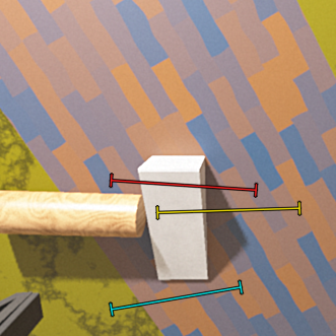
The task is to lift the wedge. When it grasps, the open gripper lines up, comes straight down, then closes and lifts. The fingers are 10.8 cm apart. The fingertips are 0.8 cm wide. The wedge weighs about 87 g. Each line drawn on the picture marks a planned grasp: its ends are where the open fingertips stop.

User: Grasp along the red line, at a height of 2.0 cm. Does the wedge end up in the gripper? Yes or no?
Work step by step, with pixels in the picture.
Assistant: Open fingertips: [111, 180] and [255, 190]
Way in: clear.
The fingers overlap it by 1.7 cm from their tips.
Width at the pads: 4.0 cm
Once gripped, the pads press on it head-on.
Weight: about 87 g
Center of mass: [177, 207], 2.0 cm horizontally from the middle of where it's gripped
The pads can hold that.
Answer: Yes
